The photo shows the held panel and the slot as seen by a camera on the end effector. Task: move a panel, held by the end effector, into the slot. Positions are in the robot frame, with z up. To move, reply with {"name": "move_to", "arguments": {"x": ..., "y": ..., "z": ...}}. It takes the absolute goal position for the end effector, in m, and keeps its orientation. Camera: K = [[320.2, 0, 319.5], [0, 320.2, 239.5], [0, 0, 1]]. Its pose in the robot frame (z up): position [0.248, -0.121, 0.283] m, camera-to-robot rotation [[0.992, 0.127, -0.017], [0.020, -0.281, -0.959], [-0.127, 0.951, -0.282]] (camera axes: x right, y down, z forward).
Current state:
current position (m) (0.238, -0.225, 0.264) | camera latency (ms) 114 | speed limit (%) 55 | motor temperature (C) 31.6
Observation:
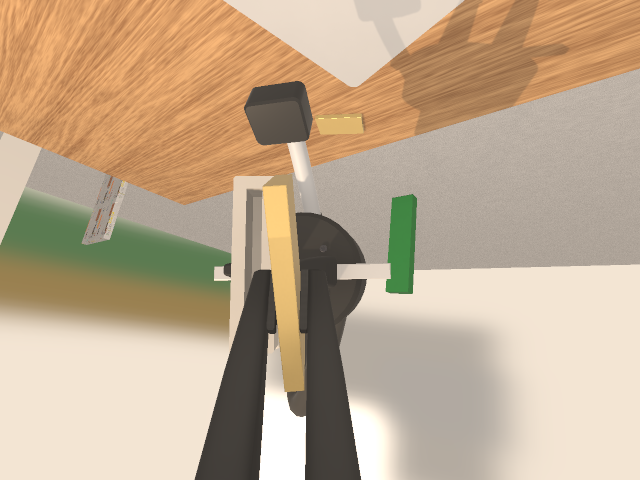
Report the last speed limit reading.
55%
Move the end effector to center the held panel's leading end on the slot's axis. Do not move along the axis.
{"name": "move_to", "arguments": {"x": 0.221, "y": -0.225, "z": 0.267}}
